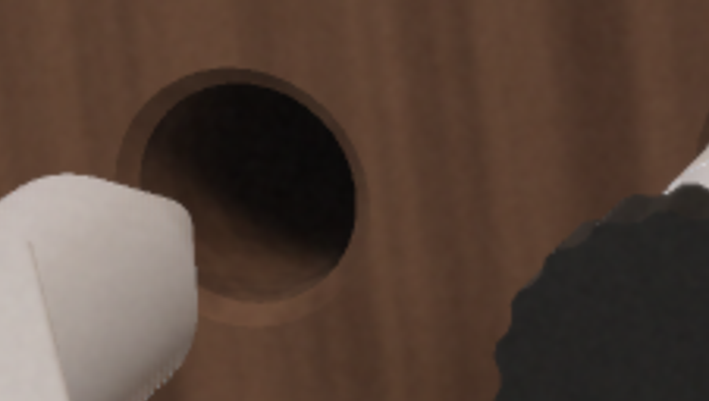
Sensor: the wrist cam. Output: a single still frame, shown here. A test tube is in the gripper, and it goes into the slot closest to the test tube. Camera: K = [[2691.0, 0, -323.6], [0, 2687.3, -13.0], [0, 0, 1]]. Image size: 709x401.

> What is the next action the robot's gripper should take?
Tilt the test tube's back end 4 degrees toward the top of the picture, pivoting on its tip. Move the test tube 1.2 mm to the right. Then push it straight in.
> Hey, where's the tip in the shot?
(166, 225)
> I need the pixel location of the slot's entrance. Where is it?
(239, 198)
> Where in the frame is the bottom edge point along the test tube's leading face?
(165, 251)
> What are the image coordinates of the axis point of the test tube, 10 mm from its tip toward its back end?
(100, 276)
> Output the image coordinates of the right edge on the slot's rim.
(350, 214)
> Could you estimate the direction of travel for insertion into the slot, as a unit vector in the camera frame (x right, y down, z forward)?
[0.53, -0.17, 0.83]
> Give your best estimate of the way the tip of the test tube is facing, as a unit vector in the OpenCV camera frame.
[0.53, -0.23, 0.82]
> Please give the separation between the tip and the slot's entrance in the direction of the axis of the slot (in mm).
9.5
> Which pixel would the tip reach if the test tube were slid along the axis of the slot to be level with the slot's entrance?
(221, 189)
